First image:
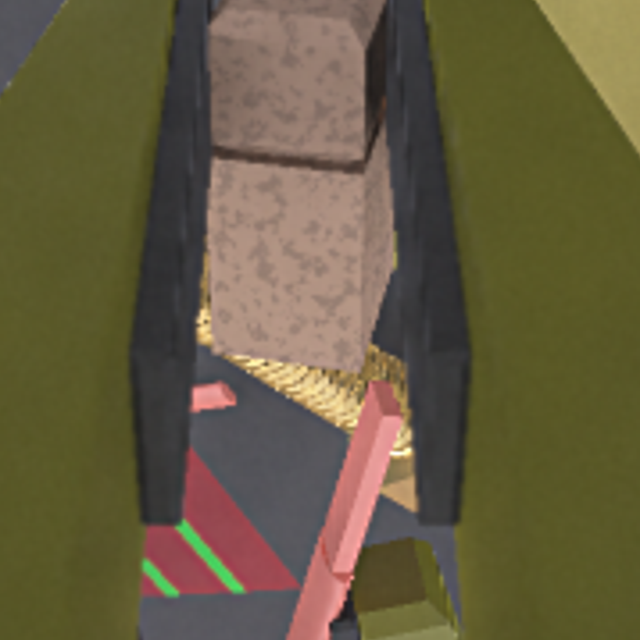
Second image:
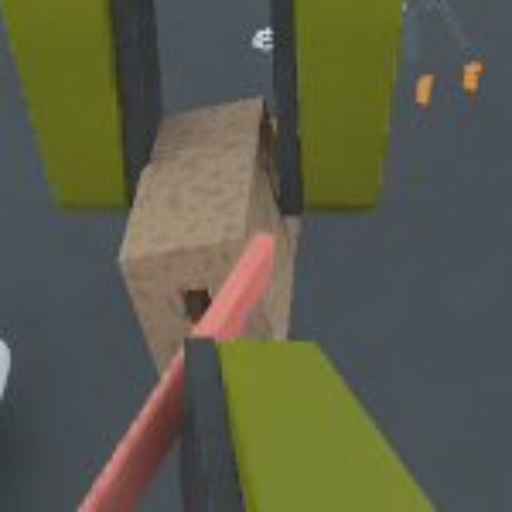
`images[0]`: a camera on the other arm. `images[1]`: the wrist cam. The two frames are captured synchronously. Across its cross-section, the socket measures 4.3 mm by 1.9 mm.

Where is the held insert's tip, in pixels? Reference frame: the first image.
[386, 398]
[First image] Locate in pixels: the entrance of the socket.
[305, 307]
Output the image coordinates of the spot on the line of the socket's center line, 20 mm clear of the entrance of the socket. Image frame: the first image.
[306, 527]
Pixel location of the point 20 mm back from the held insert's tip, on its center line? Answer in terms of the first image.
[315, 618]
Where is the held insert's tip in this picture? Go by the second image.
[264, 255]
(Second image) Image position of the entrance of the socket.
[202, 316]
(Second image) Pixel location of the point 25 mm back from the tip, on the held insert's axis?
[138, 458]
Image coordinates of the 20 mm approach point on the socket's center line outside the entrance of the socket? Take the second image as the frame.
[170, 488]
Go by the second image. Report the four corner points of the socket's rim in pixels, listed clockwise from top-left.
[181, 294], [206, 290], [222, 337], [197, 341]
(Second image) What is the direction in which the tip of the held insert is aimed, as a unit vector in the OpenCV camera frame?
[0.37, -0.57, 0.74]
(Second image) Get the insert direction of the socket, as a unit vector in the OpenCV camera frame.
[0.15, -0.62, 0.77]
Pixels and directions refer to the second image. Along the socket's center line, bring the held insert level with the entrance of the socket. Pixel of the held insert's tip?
[266, 238]
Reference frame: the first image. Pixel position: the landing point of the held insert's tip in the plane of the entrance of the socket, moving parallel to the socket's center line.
[387, 371]
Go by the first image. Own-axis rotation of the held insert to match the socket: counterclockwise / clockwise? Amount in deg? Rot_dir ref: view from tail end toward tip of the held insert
counterclockwise, 22.2°
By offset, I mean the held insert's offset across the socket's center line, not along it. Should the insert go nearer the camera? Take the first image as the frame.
No
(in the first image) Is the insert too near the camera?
Yes
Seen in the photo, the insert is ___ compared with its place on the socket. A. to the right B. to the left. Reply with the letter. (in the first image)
A
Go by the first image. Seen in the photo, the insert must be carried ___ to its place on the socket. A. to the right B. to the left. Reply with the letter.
B
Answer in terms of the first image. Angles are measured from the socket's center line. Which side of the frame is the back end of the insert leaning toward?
Left
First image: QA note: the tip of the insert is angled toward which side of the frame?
Right
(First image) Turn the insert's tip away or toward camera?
toward
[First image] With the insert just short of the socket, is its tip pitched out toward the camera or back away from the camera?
Back away from the camera
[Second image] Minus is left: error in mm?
3.7 mm
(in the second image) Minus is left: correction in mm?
-3.7 mm
